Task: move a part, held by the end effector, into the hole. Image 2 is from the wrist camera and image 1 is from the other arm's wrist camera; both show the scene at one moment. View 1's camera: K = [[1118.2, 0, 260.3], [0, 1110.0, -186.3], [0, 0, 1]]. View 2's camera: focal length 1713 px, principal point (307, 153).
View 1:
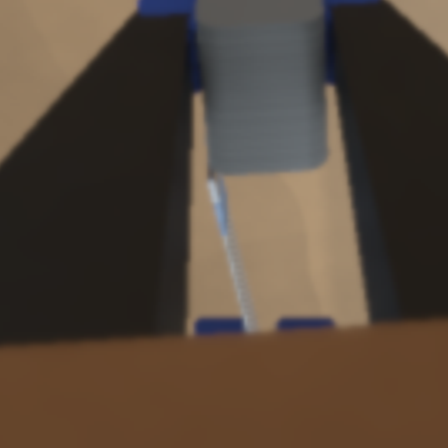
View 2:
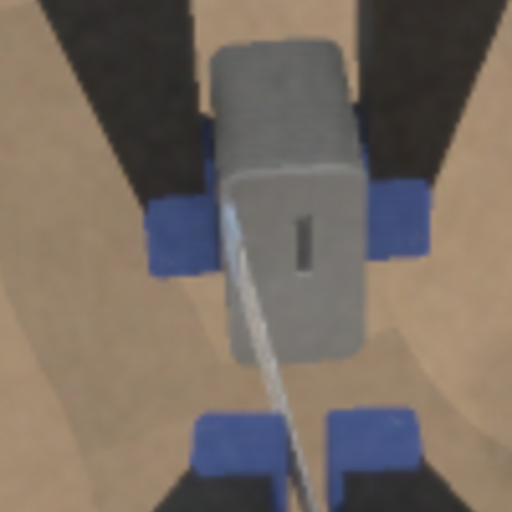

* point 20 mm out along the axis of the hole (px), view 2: (320, 373)
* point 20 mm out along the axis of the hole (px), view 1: (278, 229)

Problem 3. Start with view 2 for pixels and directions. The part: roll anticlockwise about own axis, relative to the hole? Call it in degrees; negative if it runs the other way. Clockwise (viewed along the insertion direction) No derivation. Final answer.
0
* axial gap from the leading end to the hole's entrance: 0.3 mm
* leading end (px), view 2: (223, 206)
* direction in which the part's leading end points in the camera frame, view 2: [-0.23, -0.65, 0.72]
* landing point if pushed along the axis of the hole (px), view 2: (223, 204)
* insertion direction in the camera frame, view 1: [-0.05, -0.93, -0.35]

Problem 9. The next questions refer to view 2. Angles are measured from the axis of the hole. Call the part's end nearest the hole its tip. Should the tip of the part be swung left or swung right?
It should be swung right.

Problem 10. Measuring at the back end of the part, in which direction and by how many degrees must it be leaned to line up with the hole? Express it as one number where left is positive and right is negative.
+8°
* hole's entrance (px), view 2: (303, 246)
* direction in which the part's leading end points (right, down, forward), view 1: [-0.18, -0.91, -0.37]
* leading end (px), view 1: (211, 161)
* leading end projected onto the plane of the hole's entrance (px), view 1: (210, 159)

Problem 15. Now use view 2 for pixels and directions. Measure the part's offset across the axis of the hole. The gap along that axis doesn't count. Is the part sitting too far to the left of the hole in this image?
Yes

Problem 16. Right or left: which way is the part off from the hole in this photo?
It's off to the left.

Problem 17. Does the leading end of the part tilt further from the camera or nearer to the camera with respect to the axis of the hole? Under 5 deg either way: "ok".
ok
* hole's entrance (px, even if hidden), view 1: (272, 122)
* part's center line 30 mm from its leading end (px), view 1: (249, 316)

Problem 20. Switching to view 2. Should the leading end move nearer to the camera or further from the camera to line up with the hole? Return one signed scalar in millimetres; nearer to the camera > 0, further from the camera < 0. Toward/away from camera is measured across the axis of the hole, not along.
-8.1

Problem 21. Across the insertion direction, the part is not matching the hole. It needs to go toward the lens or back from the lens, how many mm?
Back from the lens, 8.1 mm.
